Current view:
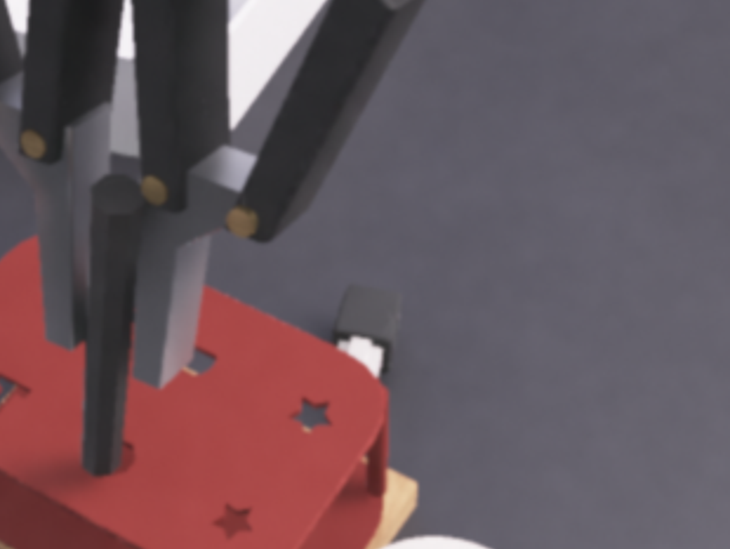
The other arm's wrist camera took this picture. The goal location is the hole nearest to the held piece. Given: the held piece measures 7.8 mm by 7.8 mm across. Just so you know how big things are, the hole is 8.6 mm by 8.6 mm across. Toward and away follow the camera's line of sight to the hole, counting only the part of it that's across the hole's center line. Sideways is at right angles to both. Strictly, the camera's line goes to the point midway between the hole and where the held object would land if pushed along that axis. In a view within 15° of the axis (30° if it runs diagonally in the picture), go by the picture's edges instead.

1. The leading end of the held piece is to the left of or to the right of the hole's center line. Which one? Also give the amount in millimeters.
2.6 mm left
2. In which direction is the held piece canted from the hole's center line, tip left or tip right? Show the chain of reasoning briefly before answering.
Tip at (100, 459)
50 mm back along its center line: (109, 322)
If it were straight, that would be at (52, 308)
The difference has a component of 50.1 px right
At about 5.83 px/mm, that's 50.1 / 5.83 = 8.6 mm
Its back end leans asin(8.6 / 50) = 10° that way, so its tip points left
Final answer: left
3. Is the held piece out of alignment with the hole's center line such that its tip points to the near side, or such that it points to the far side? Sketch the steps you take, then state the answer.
If it were straight, the held piece would be seen about 34° from end-on
It's seen about 28° from end-on
Its back end leans 34 - 28 = 6° to the near side, so its tip points to the far side
Final answer: far side
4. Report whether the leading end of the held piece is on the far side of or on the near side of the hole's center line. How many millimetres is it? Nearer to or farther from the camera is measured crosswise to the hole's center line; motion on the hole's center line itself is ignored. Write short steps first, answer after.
Tip at (100, 459), hole at (113, 456)
Gap along the axis ≈ 3.9 mm
Pushed straight in, it lands at (104, 469)
Its miss has a component of 9.4 px to the near side
Scale that way ≈ 4.01 px/mm
Offset = 9.4 / 4.01 = 2.3 mm
Final answer: 2.3 mm to the near side
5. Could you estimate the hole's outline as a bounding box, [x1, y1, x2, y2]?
[92, 438, 134, 475]
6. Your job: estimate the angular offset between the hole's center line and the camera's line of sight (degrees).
34
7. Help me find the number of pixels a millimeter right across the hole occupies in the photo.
4.9
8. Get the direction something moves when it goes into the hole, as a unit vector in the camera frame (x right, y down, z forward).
[0.02, 0.59, 0.80]
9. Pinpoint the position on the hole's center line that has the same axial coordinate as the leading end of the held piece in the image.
(110, 446)
